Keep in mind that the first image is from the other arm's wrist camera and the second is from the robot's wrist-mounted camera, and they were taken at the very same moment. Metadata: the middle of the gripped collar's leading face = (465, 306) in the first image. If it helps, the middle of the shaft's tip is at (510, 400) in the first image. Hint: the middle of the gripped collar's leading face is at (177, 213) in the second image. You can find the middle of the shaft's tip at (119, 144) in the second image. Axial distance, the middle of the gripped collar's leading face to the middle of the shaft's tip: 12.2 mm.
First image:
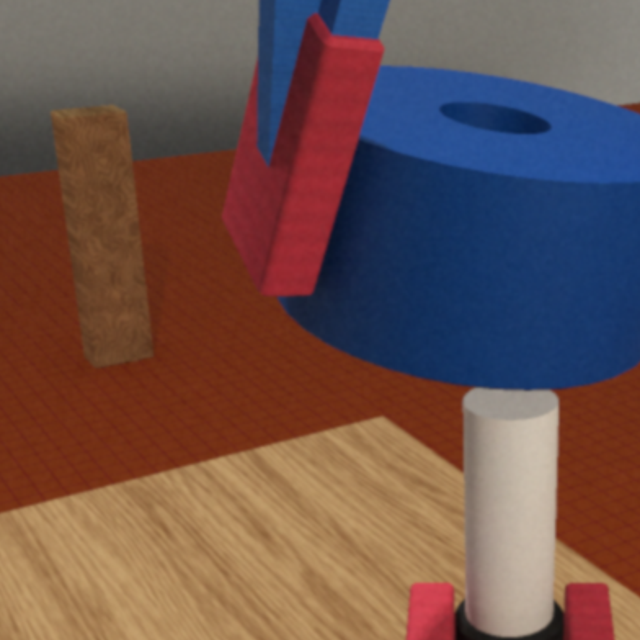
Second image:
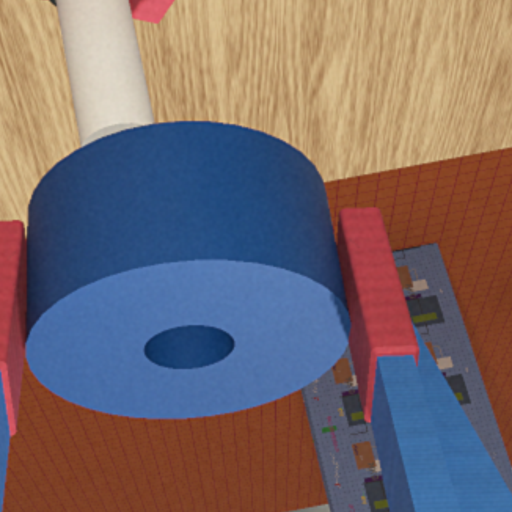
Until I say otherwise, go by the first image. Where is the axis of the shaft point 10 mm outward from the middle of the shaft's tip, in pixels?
(511, 315)
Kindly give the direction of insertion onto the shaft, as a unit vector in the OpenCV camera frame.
[0.00, 0.89, 0.45]
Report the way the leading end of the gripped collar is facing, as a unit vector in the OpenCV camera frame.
[-0.16, 0.87, 0.48]
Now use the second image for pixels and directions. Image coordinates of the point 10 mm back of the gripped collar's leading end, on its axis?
(183, 278)
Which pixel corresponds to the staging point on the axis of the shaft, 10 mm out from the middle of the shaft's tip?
(131, 207)
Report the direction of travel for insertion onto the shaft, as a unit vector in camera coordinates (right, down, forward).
[-0.19, -0.83, 0.53]
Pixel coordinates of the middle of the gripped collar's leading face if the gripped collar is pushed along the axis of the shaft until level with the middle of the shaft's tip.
(160, 137)
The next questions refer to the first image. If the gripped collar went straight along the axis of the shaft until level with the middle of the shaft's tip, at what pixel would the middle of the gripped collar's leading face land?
(466, 411)
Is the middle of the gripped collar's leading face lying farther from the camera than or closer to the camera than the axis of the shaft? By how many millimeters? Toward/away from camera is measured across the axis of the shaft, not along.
3.1 mm closer
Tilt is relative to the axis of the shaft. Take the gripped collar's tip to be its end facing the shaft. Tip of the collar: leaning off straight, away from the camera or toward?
Away
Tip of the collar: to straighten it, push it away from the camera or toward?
Toward
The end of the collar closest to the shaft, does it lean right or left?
It leans left.
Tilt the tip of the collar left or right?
Right
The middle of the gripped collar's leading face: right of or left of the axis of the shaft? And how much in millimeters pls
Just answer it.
4.9 mm left
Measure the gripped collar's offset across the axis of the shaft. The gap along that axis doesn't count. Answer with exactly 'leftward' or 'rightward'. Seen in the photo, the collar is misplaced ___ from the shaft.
leftward
